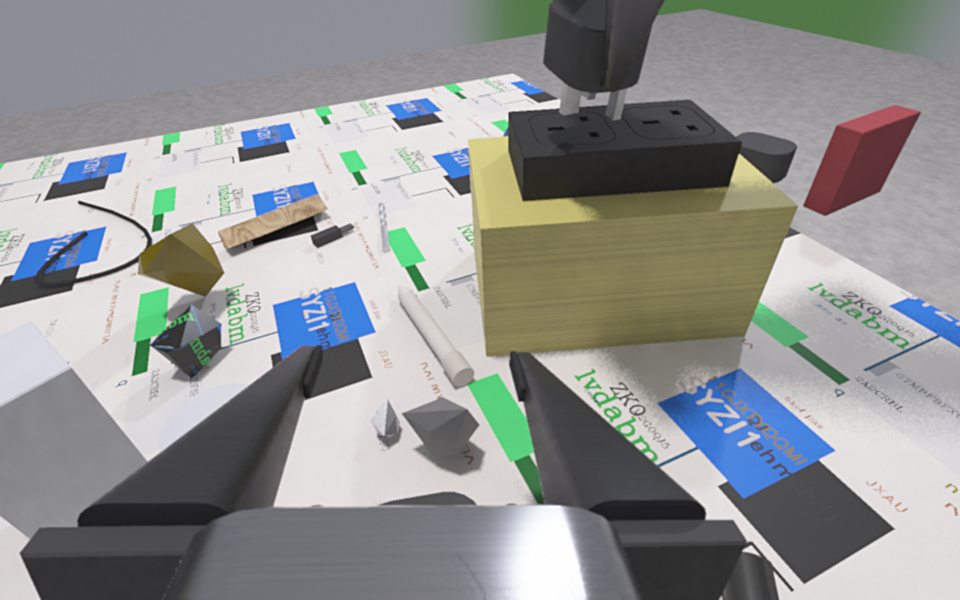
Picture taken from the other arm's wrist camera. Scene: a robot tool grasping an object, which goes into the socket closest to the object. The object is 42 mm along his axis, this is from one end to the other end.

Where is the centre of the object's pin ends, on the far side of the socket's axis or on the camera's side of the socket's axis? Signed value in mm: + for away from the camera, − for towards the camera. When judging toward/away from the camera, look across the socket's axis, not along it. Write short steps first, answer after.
Leading end at (582, 110), socket at (570, 127)
Gap along the axis ≈ 14.4 mm
Pushed straight in, it lands at (579, 140)
Its miss has a component of 12.5 px towards the camera
Scale that way ≈ 0.77 px/mm
Offset = 12.5 / 0.77 = 16.2 mm
=> -16.2
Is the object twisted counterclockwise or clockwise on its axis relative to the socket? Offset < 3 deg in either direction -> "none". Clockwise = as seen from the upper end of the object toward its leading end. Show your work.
Across its leading end, its midline runs from (560, 114) to (603, 106)
Matched to the socket, that would run from (558, 111) to (606, 110)
So it's rolled about 18° counterclockwise
=> Counterclockwise
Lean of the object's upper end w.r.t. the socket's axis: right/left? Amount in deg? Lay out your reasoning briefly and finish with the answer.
Leading end at (582, 110)
30 mm back along its center line: (594, 43)
If it were straight, that would be at (588, 40)
The difference has a component of 5.6 px right
At about 2.38 px/mm, that's 5.6 / 2.38 = 2.4 mm
Its upper end leans asin(2.4 / 30) = 5° that way, so its leading end points left
=> 5 deg right
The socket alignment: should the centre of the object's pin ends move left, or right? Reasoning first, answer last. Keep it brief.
Leading end at (582, 110), socket at (570, 127)
Gap along the axis ≈ 14.4 mm
Pushed straight in, it lands at (579, 140)
Its miss has a component of 10.3 px right
Scale that way ≈ 2.03 px/mm
Offset = 10.3 / 2.03 = 5.1 mm
=> Left
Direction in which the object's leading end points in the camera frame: [-0.01, 0.69, 0.73]
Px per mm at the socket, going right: 2.0
